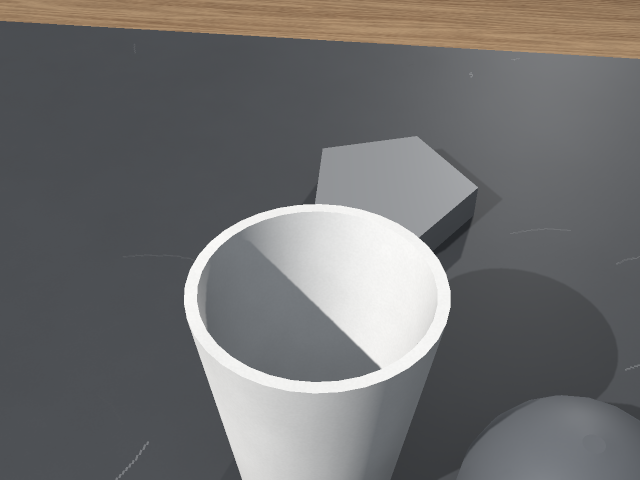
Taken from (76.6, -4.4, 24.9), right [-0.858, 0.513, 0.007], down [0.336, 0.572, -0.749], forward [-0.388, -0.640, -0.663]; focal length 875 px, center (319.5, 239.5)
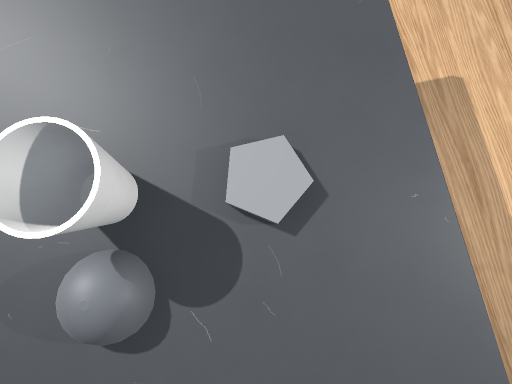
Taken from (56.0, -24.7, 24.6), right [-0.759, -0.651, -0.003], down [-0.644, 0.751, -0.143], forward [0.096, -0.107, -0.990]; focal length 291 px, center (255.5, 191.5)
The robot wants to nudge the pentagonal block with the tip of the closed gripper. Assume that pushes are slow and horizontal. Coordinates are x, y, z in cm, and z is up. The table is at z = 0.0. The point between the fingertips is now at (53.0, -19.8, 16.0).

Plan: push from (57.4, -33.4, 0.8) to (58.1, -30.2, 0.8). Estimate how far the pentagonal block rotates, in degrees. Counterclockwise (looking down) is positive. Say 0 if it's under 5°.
0
